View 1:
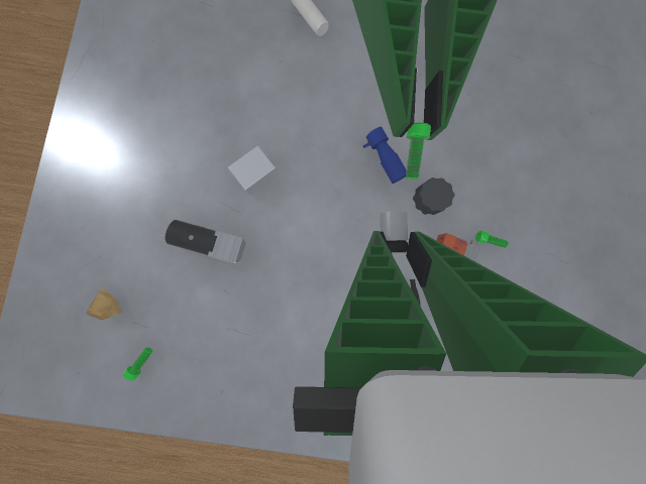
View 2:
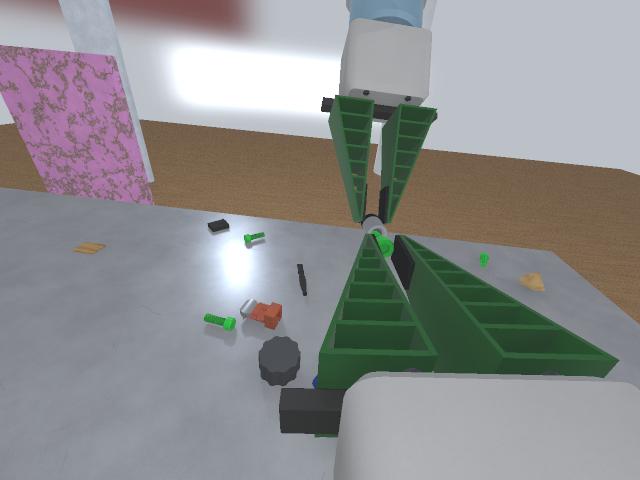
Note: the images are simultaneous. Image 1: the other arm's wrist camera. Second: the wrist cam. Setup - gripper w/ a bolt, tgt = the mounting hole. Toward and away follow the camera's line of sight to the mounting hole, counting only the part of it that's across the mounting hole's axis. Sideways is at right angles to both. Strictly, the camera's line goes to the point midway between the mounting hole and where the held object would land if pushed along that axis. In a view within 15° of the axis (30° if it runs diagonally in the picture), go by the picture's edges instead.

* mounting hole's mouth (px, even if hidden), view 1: (393, 213)
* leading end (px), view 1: (411, 178)
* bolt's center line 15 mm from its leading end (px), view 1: (415, 152)
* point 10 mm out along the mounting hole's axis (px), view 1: (393, 196)
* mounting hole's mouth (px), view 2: (377, 234)
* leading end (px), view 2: (374, 236)
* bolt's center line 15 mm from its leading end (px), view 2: (378, 241)
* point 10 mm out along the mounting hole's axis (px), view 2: (380, 240)
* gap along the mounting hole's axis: 18.6 mm
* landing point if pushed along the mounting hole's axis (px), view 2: (368, 224)
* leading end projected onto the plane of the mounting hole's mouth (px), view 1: (412, 210)
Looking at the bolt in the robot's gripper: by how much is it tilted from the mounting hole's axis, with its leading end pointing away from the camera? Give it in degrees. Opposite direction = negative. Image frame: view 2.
13.6
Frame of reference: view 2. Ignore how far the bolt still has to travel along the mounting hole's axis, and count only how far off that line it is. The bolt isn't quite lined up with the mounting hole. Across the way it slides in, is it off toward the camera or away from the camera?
toward
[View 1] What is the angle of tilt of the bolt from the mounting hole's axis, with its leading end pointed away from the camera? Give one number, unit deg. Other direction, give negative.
10.8
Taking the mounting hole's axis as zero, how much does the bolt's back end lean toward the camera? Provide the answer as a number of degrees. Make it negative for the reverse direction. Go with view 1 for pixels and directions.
10.8
